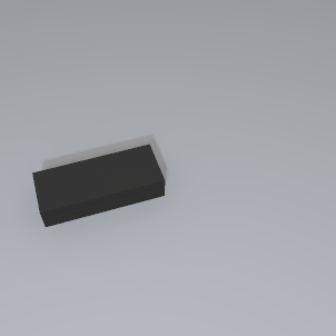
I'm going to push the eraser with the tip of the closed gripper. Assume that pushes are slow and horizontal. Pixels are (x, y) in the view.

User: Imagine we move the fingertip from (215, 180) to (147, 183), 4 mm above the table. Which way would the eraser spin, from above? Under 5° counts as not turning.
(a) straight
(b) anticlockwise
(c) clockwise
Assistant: a

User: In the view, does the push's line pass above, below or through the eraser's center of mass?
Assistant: Through it

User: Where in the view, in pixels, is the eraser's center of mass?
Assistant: (99, 184)

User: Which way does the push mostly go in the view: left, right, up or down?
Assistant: left
